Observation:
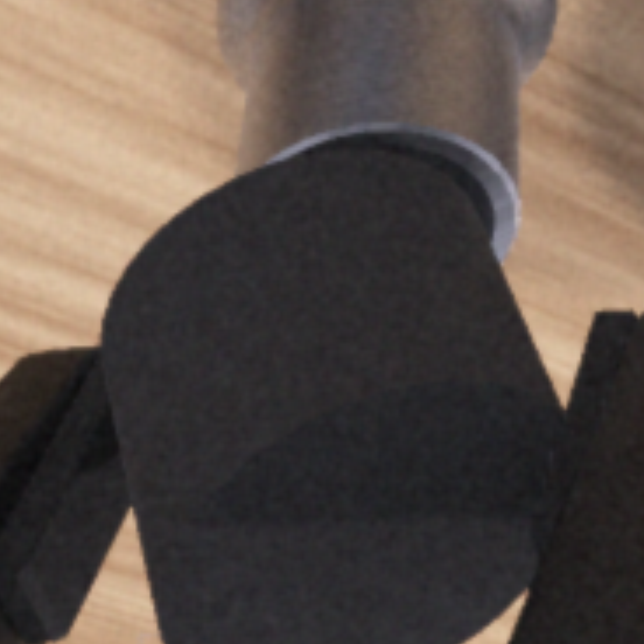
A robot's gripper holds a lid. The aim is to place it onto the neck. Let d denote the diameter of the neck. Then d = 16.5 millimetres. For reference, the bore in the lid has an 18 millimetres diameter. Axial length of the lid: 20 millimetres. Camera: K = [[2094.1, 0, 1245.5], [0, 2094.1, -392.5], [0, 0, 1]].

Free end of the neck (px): (376, 231)
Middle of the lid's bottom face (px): (300, 295)
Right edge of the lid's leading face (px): (482, 257)
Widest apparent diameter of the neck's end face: 297 px
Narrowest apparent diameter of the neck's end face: 203 px
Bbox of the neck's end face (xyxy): [226, 126, 520, 332]
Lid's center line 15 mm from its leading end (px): (360, 480)
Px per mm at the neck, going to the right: 17.9
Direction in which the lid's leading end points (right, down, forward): [-0.54, -0.42, 0.73]
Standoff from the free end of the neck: 3.8 mm
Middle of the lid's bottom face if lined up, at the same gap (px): (372, 279)
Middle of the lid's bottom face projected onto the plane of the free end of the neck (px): (305, 247)

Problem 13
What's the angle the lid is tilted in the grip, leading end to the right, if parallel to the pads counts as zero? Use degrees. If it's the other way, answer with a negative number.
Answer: -31

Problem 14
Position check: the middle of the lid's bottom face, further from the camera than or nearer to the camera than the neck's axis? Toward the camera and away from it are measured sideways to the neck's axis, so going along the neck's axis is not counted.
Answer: Further

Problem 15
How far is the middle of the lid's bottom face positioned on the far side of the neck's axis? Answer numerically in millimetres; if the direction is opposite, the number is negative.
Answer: +1.1

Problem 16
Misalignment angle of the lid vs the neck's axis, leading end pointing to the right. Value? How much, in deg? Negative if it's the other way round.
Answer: -15

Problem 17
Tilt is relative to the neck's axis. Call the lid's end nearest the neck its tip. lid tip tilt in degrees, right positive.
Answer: -15

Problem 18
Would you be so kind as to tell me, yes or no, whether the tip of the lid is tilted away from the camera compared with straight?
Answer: Yes

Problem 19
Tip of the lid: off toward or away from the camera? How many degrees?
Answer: Away, 4°
